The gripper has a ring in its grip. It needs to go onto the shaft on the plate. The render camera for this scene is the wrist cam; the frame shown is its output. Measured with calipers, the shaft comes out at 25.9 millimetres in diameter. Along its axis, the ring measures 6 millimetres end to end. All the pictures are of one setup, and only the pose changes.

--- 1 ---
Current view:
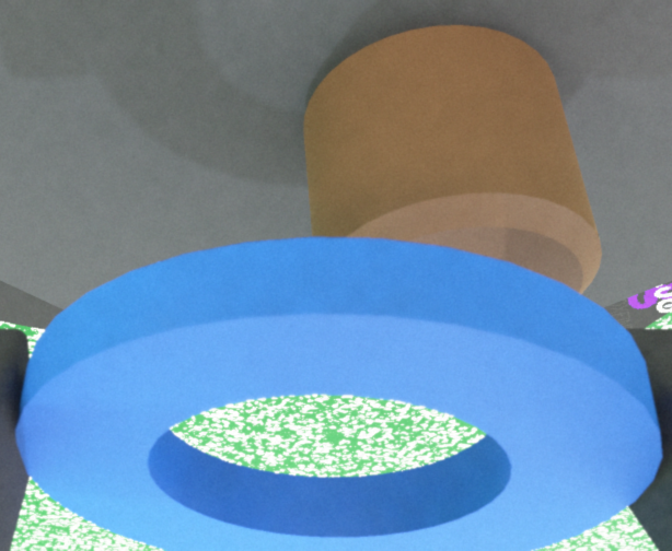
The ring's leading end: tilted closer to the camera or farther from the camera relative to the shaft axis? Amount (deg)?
1.2° farther
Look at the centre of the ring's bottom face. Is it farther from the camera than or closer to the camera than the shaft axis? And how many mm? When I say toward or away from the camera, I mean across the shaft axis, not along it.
5.5 mm closer
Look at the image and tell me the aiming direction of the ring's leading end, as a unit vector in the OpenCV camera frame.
[0.07, -0.83, 0.55]
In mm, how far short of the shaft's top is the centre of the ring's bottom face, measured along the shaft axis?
12.7 mm

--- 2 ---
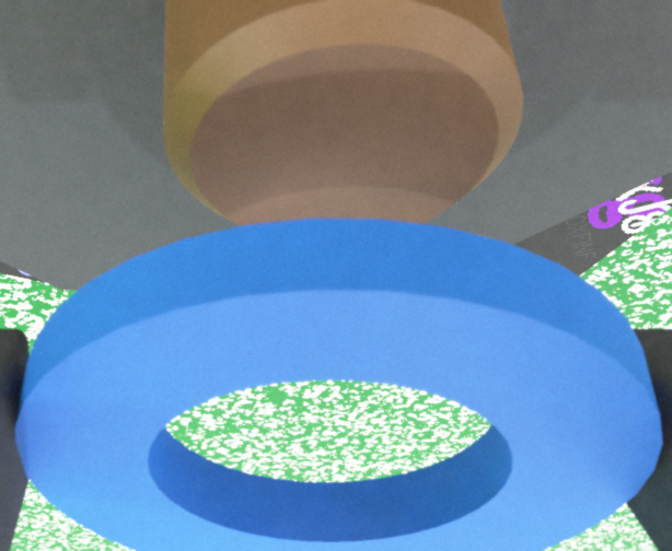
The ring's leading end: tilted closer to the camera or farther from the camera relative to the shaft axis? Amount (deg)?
4.1° farther
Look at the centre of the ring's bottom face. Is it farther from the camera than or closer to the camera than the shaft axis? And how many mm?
19.8 mm farther
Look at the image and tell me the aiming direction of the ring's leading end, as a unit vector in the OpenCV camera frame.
[0.06, -0.80, 0.60]
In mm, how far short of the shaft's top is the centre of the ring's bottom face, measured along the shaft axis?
10.4 mm

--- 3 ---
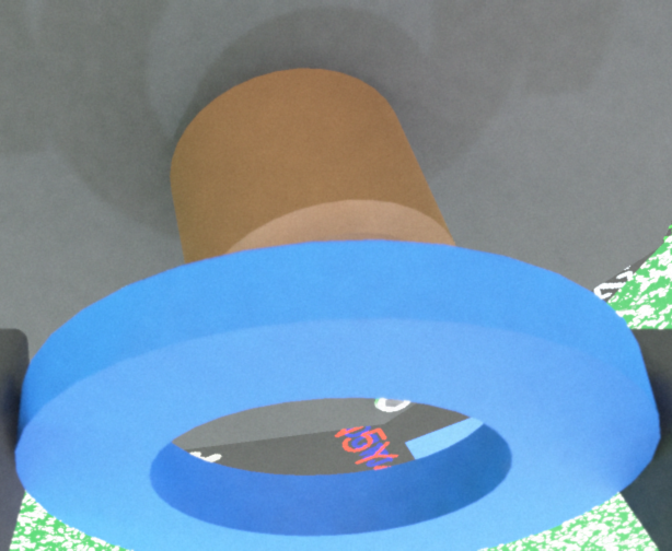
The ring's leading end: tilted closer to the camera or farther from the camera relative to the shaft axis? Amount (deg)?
7.9° closer
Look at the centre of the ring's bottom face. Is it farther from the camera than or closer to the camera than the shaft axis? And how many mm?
4.2 mm closer
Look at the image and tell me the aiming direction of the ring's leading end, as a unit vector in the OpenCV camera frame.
[0.00, -0.83, 0.55]
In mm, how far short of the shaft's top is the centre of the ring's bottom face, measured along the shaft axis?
12.7 mm
